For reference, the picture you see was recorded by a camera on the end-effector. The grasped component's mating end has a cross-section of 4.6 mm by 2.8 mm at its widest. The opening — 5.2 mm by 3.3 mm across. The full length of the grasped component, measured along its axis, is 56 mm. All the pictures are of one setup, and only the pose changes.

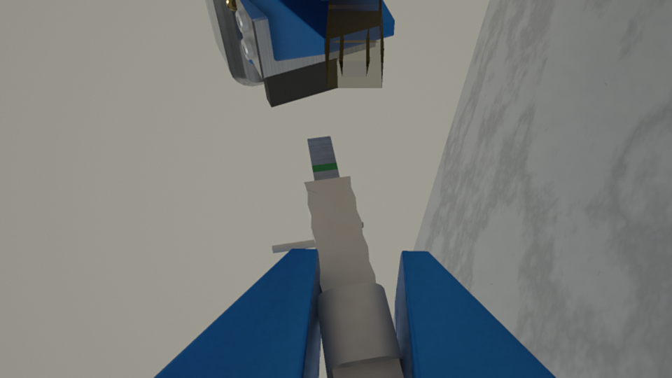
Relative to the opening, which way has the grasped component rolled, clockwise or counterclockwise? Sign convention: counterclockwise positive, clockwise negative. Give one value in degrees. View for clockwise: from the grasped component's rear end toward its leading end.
0
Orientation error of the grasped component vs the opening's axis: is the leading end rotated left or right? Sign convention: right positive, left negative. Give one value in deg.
-11
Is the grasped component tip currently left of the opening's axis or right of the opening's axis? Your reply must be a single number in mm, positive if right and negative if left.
-5.7
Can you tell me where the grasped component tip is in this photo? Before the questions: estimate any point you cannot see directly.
(319, 142)
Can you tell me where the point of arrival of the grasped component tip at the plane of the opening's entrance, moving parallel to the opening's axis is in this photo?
(319, 136)

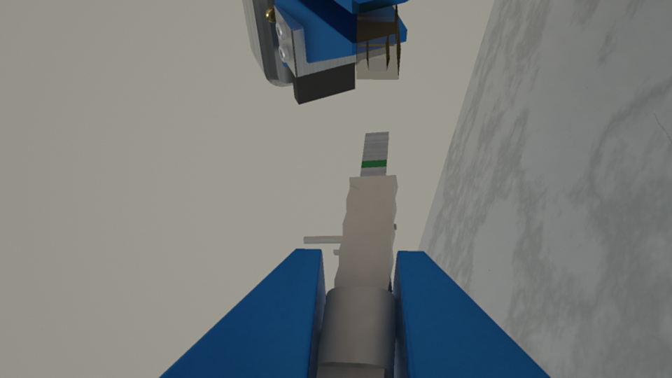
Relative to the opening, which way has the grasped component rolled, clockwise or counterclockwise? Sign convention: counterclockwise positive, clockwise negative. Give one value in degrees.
10
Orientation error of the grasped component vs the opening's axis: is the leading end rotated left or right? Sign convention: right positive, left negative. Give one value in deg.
5
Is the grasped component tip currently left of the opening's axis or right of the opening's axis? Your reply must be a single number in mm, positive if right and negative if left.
-0.3
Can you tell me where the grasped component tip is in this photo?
(378, 137)
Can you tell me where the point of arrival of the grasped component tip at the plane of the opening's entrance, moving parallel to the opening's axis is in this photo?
(376, 64)

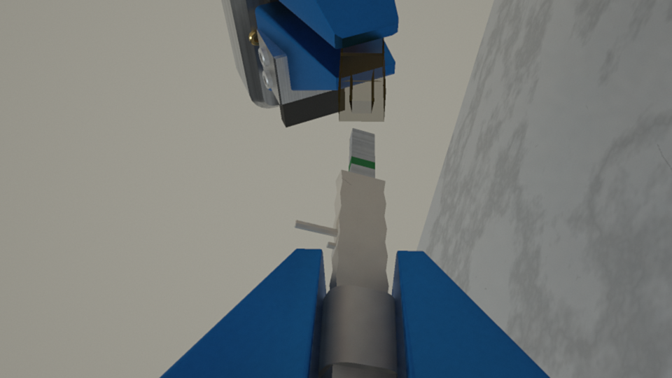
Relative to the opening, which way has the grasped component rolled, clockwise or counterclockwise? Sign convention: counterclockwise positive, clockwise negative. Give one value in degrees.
-20
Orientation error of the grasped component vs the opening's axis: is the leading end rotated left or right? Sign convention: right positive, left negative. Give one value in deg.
0
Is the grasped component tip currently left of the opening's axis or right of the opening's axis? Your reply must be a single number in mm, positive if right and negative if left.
0.0
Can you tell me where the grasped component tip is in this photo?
(361, 135)
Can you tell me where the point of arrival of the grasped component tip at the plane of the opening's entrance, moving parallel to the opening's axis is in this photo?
(361, 100)

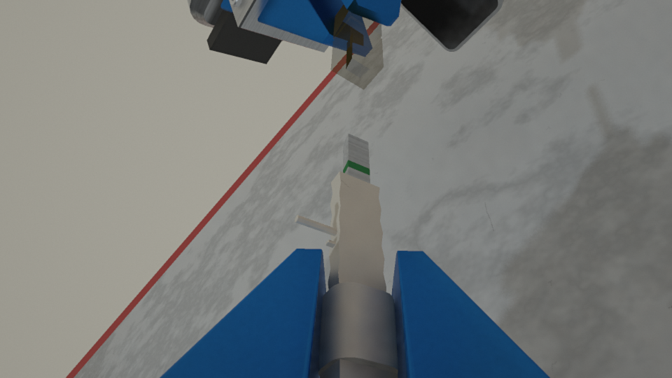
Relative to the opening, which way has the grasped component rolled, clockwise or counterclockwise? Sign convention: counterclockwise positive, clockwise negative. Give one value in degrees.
6
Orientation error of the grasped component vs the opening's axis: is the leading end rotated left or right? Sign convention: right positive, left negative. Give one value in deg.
-1
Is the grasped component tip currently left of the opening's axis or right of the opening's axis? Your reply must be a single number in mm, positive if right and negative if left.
-0.3
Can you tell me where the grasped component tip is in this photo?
(354, 142)
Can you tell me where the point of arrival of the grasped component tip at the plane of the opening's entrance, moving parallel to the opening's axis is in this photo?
(356, 60)
